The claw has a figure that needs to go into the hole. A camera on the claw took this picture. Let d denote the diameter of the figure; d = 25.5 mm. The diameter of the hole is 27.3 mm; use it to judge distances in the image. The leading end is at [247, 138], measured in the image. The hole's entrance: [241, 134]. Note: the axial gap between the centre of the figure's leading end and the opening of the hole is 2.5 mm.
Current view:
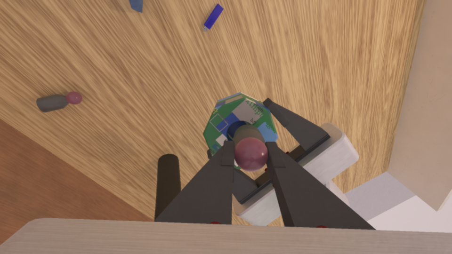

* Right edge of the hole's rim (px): [255, 132]
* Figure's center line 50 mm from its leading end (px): [250, 154]
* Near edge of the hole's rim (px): [238, 120]
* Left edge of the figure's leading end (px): [234, 140]
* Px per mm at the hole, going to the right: 1.1
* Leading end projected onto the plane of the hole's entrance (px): [247, 137]

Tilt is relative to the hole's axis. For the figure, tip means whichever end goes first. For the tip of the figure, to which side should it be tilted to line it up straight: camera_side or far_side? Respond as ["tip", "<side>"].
["tip", "camera_side"]

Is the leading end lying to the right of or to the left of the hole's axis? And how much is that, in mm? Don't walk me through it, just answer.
Right, 5.3 mm

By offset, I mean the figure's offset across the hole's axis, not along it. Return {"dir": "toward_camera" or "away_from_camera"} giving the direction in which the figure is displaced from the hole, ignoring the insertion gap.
{"dir": "away_from_camera"}
